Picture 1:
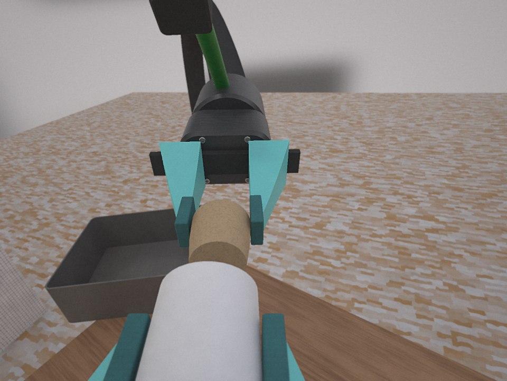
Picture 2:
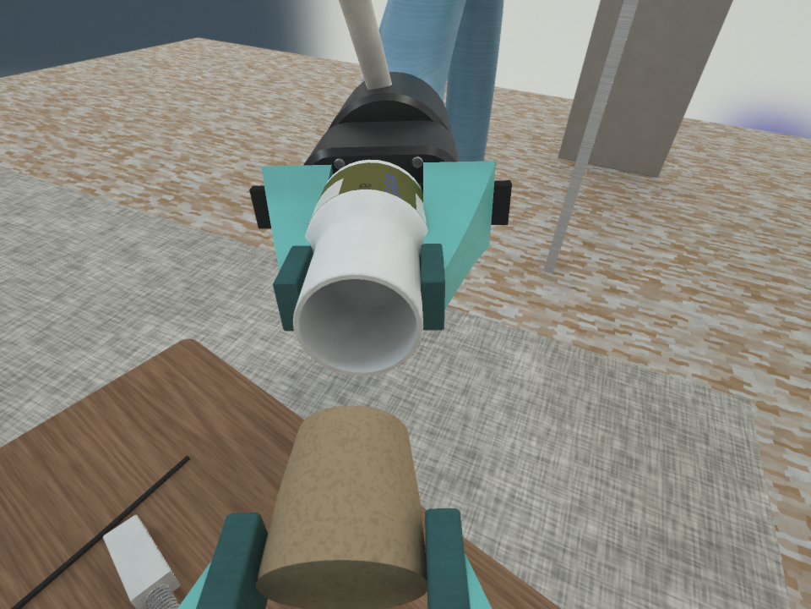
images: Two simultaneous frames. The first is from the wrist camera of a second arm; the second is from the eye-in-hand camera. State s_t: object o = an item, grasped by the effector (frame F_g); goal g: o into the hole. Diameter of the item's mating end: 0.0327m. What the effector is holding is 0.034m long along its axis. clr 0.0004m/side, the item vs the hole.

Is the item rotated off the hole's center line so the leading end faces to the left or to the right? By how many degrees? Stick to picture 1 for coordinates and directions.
0°
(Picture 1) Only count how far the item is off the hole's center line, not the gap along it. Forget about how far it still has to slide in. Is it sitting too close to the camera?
No
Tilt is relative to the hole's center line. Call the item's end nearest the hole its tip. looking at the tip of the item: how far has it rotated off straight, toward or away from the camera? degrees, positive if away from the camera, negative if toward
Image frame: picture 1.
-9°
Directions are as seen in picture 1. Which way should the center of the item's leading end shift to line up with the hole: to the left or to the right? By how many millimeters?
Left, 2 mm
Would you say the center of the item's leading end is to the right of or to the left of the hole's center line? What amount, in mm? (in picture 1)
Right, 2 mm
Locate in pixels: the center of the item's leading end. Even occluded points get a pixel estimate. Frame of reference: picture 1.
(217, 264)
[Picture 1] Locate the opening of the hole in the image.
(209, 292)
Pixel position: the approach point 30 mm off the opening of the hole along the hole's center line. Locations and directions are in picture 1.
(215, 236)
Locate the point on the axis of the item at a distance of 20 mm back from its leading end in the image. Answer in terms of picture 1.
(220, 239)
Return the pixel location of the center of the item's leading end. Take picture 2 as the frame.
(353, 436)
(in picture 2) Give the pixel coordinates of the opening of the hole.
(358, 329)
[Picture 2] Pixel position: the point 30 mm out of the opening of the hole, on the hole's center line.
(347, 409)
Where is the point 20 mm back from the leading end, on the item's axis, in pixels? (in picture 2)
(348, 516)
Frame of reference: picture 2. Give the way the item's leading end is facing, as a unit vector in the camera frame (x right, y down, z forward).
[-0.02, -0.69, 0.72]
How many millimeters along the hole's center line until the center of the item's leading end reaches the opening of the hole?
26 mm
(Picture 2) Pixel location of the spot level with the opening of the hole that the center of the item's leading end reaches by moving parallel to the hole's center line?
(361, 368)
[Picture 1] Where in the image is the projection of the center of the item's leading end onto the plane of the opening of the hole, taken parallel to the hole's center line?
(214, 314)
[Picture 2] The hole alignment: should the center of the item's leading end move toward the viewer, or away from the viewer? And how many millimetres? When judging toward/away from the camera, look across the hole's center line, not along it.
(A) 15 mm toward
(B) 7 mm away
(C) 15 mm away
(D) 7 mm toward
A
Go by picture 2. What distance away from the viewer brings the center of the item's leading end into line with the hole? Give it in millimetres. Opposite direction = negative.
-15
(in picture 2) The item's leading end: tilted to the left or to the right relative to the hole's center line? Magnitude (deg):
Left, 2°
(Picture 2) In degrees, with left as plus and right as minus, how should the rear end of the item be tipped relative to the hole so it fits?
+2°
